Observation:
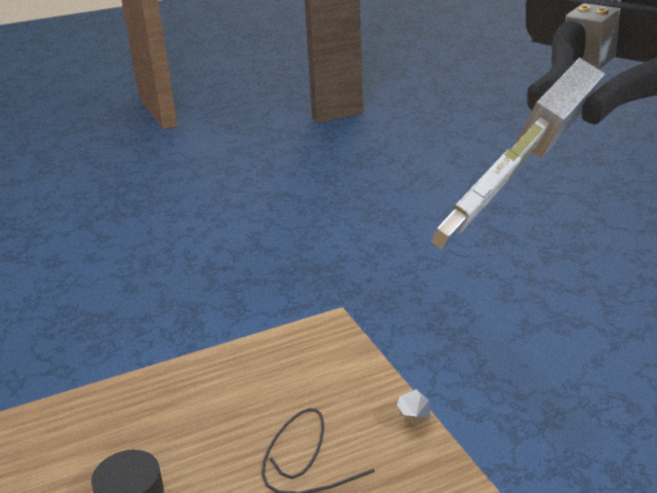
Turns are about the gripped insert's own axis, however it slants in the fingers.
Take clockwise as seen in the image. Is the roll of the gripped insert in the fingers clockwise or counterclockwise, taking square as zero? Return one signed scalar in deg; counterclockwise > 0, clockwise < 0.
-25
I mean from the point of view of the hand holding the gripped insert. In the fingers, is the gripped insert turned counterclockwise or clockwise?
counterclockwise
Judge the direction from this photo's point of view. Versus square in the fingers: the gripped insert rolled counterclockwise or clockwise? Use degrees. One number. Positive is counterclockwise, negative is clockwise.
-25
